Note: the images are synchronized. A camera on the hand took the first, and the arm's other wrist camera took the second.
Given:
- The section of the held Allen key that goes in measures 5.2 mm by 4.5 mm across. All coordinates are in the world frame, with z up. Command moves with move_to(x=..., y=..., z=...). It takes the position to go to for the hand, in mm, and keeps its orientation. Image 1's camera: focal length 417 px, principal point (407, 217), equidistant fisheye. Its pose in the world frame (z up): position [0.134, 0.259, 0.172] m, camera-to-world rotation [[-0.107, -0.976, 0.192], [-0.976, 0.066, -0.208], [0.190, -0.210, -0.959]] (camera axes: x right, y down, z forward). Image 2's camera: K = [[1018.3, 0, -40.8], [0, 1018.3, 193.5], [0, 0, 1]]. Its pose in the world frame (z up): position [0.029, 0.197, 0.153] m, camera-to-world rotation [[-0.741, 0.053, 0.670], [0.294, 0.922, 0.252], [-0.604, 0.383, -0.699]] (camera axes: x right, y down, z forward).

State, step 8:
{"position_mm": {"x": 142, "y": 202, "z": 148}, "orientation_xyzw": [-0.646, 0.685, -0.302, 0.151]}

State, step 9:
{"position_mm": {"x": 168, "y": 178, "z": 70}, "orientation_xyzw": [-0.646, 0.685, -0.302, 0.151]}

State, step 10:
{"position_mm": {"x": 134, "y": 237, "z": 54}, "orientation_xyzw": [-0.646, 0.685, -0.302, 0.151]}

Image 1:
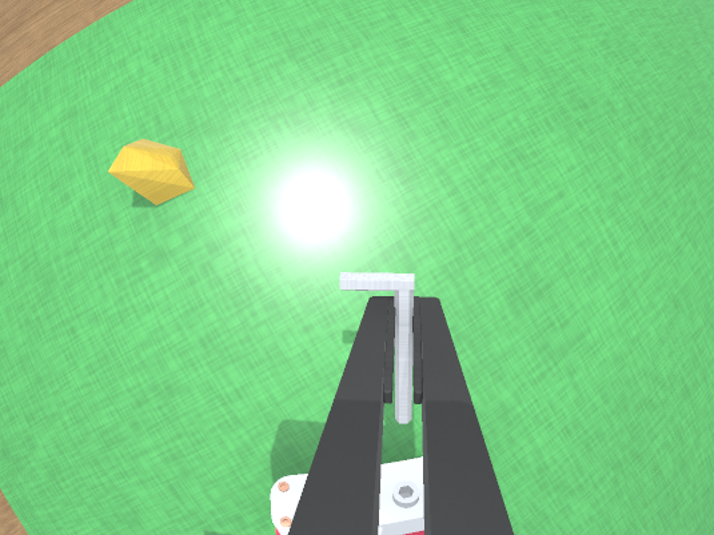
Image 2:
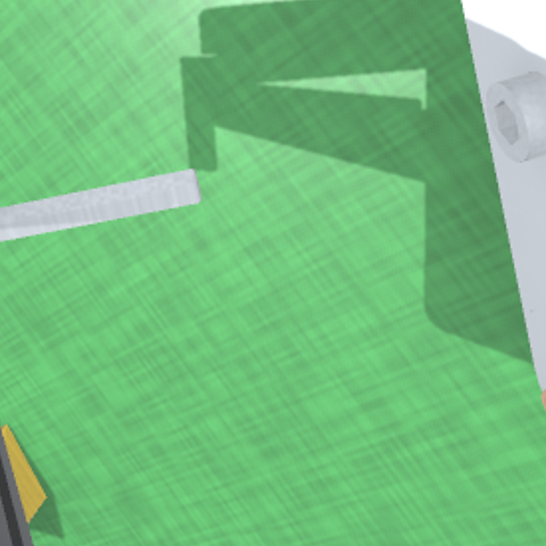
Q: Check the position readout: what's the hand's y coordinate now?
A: 237
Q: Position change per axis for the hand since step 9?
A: {"x": -34, "y": 59, "z": -16}
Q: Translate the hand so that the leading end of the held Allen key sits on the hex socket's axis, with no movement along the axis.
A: move_to(x=129, y=238, z=61)
